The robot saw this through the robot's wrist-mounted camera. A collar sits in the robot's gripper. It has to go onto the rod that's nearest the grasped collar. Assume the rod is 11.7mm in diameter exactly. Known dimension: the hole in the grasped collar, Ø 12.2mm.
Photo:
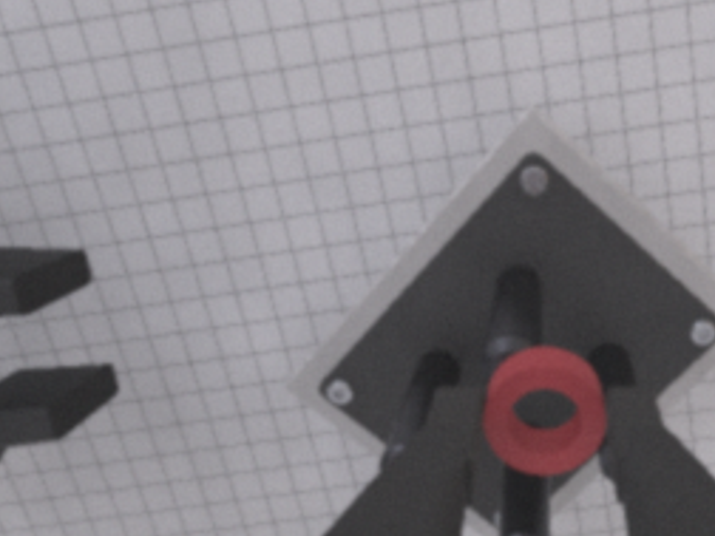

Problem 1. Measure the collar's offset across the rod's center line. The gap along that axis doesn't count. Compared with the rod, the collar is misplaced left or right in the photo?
Right
